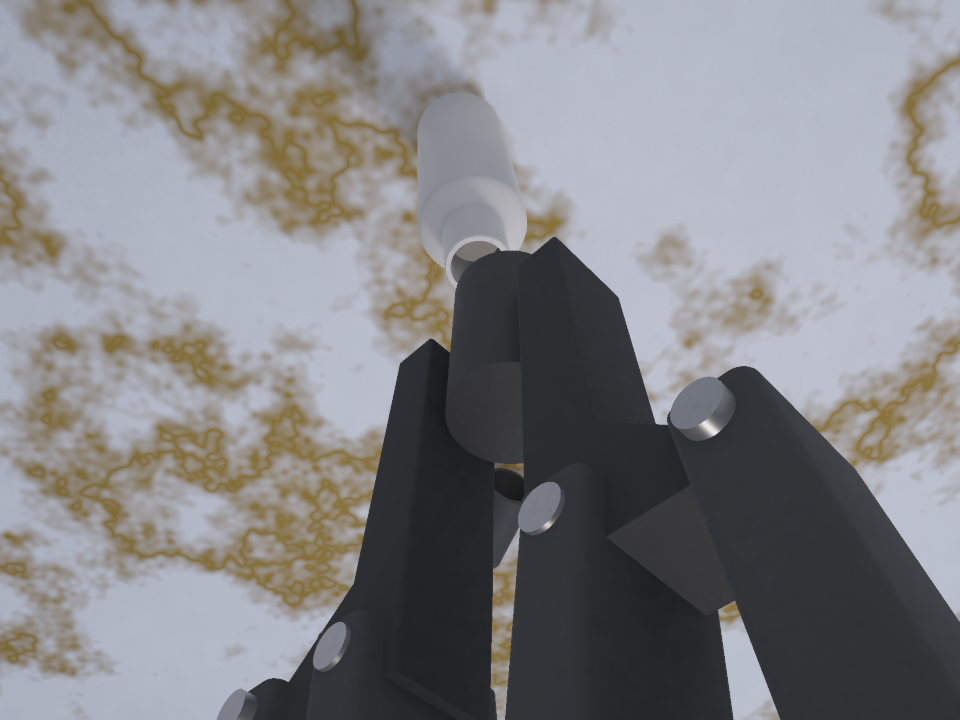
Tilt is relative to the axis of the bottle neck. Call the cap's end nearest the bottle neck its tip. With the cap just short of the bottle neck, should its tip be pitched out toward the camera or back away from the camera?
Back away from the camera
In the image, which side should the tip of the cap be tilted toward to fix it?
Left
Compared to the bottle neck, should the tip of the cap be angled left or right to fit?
Left.
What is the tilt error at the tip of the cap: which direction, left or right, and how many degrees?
Right, 5.4°
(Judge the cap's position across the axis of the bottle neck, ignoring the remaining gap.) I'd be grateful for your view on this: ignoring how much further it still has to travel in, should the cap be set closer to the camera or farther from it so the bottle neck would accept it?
farther
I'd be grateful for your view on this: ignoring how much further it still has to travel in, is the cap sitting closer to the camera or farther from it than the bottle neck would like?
closer
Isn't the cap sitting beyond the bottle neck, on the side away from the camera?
No
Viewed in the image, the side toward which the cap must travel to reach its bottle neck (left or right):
Left
